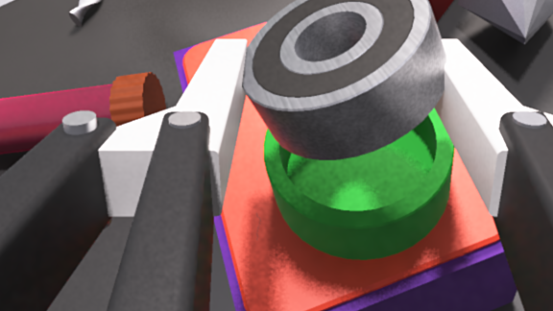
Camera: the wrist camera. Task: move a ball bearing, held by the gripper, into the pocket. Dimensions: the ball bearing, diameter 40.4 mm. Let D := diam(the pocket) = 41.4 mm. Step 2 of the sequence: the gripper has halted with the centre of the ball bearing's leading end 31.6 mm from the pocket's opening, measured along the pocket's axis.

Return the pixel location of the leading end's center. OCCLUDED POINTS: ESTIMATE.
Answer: (353, 85)
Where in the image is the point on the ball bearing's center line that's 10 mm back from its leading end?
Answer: (336, 50)
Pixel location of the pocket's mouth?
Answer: (356, 139)
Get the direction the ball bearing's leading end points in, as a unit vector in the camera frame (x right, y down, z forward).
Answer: [0.39, 0.73, 0.56]
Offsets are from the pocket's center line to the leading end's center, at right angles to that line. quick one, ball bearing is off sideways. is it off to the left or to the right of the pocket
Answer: to the right
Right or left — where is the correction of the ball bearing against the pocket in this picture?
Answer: Left
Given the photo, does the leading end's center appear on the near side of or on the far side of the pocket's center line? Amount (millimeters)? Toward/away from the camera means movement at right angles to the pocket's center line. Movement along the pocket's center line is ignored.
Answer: Near side, 8.4 mm
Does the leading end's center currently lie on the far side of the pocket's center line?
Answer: No
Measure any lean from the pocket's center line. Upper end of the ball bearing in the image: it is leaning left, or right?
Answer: left
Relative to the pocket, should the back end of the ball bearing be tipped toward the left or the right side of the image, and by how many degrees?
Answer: Toward the right side, 15.3 degrees
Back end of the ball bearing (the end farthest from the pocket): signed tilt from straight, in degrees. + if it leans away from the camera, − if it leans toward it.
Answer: 9.0°
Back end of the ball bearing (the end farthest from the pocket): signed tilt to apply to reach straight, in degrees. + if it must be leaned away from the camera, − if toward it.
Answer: -9.0°
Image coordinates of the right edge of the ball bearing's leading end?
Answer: (446, 55)
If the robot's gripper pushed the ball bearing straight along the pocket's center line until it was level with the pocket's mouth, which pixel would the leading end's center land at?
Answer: (361, 166)
